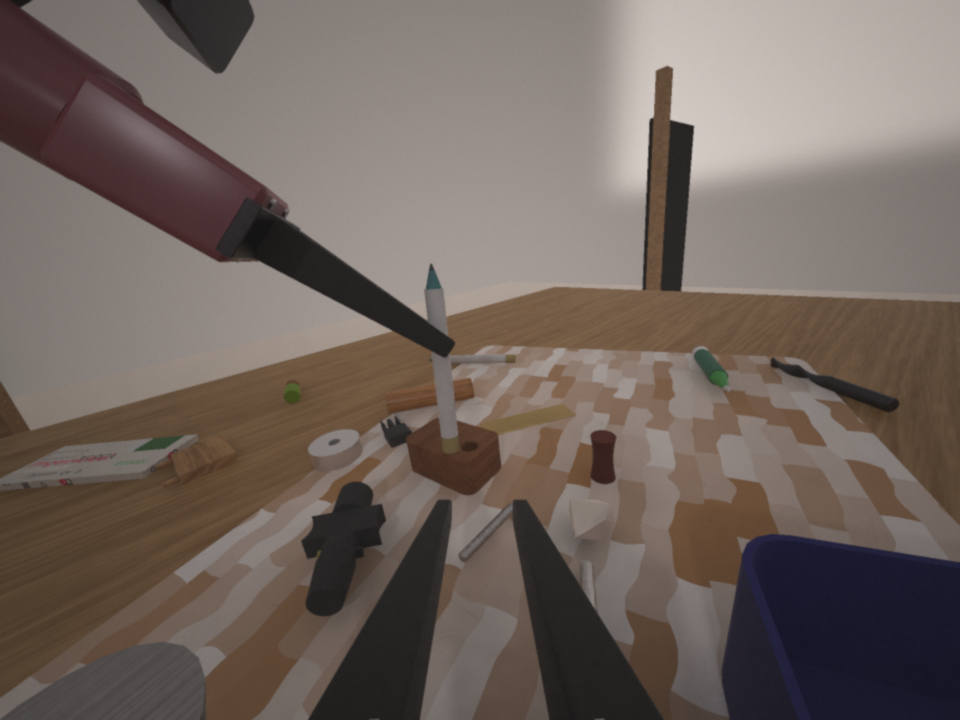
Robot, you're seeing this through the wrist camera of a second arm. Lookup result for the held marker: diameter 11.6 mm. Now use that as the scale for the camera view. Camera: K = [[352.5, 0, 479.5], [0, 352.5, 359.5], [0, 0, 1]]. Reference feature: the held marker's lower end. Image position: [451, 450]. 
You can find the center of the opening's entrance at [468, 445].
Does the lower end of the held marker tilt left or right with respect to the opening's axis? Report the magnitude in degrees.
2° left
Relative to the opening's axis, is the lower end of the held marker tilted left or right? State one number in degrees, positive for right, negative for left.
-2
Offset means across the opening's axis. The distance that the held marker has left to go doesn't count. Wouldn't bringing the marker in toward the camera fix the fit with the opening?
No
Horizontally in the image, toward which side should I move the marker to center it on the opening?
The right.
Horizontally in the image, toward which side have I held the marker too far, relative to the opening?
The left.
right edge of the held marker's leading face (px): [458, 449]
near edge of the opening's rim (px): [469, 450]
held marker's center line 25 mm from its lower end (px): [447, 417]
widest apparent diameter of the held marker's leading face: 14 px
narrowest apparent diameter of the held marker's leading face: 7 px
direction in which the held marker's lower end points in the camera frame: [0.07, 0.95, 0.30]
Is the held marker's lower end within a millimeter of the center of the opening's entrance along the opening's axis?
yes
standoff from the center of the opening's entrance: 0.4 mm
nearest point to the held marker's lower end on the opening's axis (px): [468, 445]
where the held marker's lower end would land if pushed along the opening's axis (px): [451, 450]
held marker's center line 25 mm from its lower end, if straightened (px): [446, 418]
